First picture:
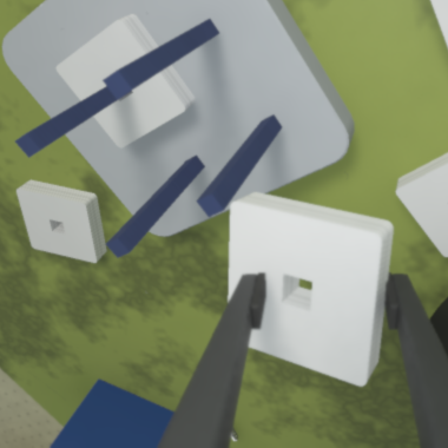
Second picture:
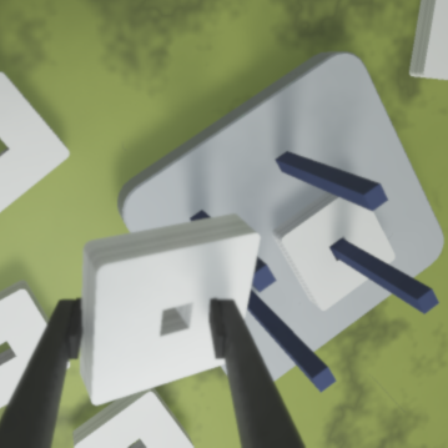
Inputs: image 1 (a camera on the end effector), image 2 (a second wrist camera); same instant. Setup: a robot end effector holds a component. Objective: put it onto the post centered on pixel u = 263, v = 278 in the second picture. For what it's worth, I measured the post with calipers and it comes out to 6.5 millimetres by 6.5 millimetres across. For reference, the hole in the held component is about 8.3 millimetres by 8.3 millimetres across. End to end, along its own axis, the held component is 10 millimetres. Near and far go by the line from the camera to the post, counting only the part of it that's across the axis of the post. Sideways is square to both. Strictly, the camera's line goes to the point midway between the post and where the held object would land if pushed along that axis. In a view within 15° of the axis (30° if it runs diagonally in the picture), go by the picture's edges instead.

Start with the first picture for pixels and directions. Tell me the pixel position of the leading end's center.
(313, 277)
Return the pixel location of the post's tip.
(210, 205)
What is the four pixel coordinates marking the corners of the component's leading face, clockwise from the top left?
(250, 190), (394, 221), (378, 366), (246, 322)
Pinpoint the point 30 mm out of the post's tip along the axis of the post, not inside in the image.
(161, 269)
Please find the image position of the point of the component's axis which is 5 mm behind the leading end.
(305, 284)
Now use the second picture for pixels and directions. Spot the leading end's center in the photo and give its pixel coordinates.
(159, 294)
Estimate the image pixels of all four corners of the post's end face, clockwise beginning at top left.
(249, 276), (267, 264), (276, 280), (259, 292)
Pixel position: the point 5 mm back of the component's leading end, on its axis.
(167, 306)
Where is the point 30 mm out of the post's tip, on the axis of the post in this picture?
(315, 326)
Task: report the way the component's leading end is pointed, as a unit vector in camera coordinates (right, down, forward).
[-0.42, -0.41, 0.81]
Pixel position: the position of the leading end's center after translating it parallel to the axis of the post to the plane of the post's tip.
(144, 268)
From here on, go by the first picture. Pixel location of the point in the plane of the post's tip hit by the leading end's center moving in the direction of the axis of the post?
(326, 239)
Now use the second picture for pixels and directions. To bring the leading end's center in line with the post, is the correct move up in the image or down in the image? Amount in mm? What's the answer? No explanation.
6.7 mm down
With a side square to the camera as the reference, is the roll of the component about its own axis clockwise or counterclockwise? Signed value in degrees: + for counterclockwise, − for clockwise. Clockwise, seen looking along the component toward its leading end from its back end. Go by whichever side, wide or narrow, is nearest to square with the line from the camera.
-30.6
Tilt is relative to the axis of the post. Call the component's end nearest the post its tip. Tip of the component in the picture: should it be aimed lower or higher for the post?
lower
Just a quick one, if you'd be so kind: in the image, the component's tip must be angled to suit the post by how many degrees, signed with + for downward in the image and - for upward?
+15.3°
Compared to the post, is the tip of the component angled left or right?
Left.
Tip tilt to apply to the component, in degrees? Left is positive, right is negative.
-11.7°
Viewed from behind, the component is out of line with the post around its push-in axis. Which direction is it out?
Clockwise
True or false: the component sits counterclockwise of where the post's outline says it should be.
False.
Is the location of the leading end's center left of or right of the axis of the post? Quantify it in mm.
36.7 mm left
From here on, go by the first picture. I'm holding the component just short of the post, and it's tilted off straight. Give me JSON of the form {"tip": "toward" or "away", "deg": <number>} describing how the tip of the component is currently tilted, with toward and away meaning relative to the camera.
{"tip": "away", "deg": 8.7}
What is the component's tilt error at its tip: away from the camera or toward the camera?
The tip is off by 8.7° away from the camera.
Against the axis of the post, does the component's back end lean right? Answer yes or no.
No
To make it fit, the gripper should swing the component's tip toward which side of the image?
Left
